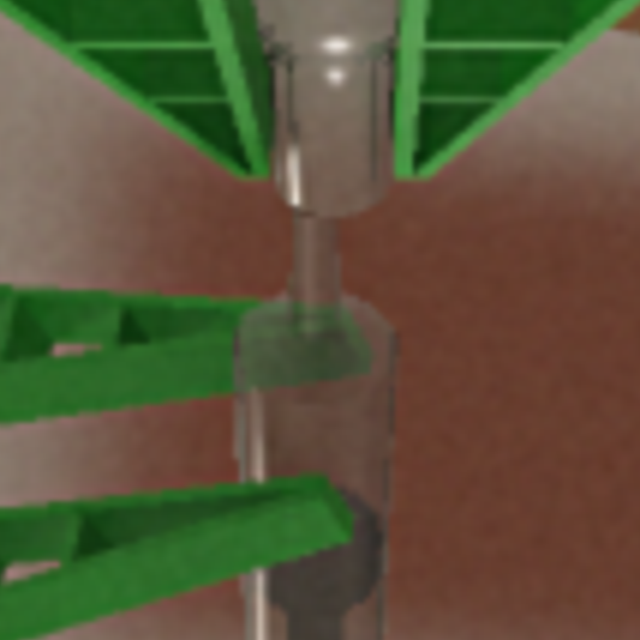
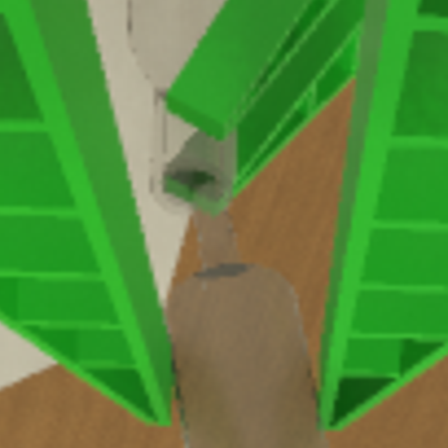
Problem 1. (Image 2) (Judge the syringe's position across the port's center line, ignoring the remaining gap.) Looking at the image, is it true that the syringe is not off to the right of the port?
No
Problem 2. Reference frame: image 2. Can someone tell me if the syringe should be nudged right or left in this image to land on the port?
It should be nudged left.
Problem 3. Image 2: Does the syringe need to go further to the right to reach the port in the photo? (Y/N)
N
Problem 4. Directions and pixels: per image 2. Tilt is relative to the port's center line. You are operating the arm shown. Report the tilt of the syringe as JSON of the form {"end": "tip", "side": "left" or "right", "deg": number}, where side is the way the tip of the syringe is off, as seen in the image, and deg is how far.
{"end": "tip", "side": "left", "deg": 10}
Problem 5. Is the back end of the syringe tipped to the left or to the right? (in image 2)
right
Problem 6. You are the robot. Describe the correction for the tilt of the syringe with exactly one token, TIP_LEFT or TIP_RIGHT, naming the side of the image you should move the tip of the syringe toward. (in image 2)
TIP_RIGHT
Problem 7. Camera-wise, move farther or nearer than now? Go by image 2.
Farther
